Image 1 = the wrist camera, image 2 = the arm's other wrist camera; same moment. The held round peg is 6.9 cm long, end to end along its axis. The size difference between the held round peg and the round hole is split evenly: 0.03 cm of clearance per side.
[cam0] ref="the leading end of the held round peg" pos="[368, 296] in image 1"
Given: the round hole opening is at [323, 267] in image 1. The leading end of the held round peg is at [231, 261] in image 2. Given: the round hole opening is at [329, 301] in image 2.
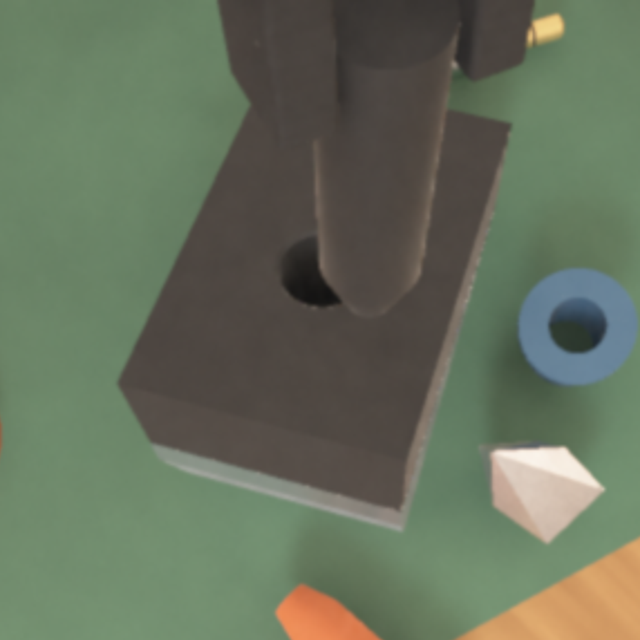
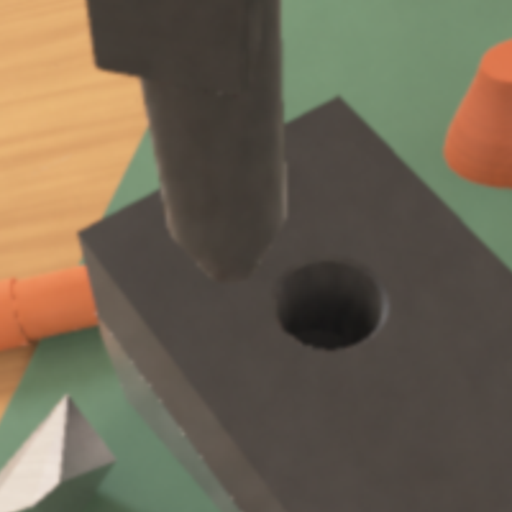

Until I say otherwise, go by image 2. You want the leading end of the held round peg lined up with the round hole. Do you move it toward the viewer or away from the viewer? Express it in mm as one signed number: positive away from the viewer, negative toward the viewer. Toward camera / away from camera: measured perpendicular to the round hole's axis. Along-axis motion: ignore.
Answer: -0.4
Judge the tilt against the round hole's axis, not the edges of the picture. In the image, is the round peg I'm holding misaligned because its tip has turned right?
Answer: Yes
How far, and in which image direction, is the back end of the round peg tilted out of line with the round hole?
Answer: 4° to the left
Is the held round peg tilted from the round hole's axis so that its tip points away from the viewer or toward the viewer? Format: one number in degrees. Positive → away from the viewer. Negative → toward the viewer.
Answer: -1
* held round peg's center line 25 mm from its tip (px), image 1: [372, 221]
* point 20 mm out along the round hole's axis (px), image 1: [318, 207]
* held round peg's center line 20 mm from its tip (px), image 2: [223, 185]
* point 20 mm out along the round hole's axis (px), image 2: [340, 236]
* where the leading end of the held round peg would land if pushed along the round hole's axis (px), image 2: [231, 294]
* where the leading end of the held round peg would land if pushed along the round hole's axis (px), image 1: [368, 324]
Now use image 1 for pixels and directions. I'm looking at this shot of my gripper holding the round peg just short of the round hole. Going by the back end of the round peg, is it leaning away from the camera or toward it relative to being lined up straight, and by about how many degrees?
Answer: Toward the camera, 4°
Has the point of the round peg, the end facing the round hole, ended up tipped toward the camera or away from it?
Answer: Away from it
